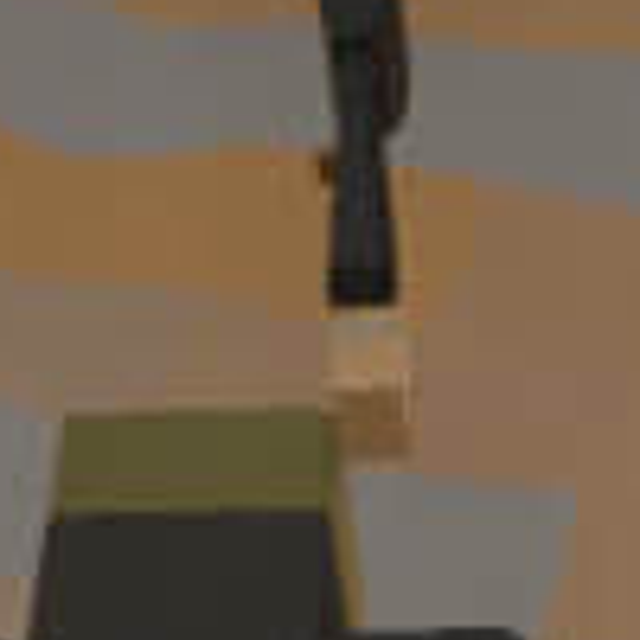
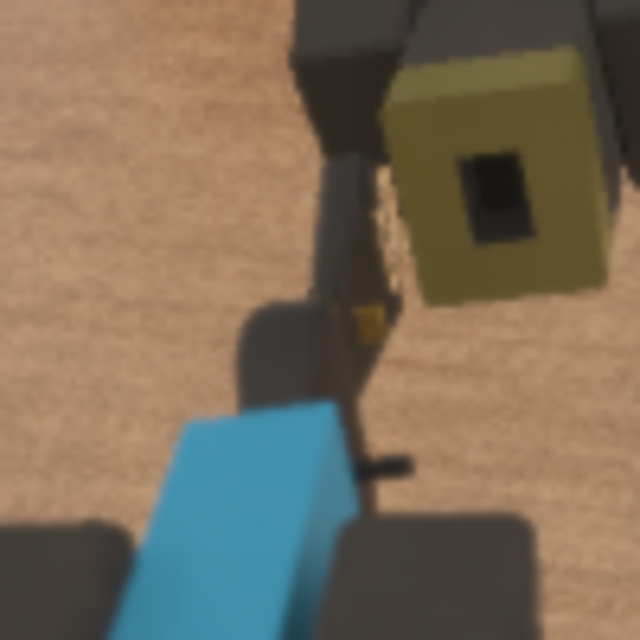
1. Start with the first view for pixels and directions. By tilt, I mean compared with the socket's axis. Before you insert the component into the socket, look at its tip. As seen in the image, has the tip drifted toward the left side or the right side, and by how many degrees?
The right side, 3.9 degrees
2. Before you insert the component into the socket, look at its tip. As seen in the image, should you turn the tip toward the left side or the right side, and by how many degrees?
The left side, 3.9 degrees
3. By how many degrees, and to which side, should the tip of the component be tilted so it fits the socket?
3.9° to the left
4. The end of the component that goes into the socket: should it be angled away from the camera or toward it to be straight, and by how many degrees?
Toward the camera, 1.5°
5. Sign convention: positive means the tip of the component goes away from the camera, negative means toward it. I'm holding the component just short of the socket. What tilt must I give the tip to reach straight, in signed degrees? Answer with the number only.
-1.5
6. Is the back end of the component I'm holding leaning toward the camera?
Yes.
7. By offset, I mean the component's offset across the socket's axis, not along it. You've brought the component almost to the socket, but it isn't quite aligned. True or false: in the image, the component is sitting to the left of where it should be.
False
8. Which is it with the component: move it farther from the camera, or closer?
Move it farther from the camera, 3 mm.
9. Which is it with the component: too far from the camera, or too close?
Too close to the camera, 3 mm.
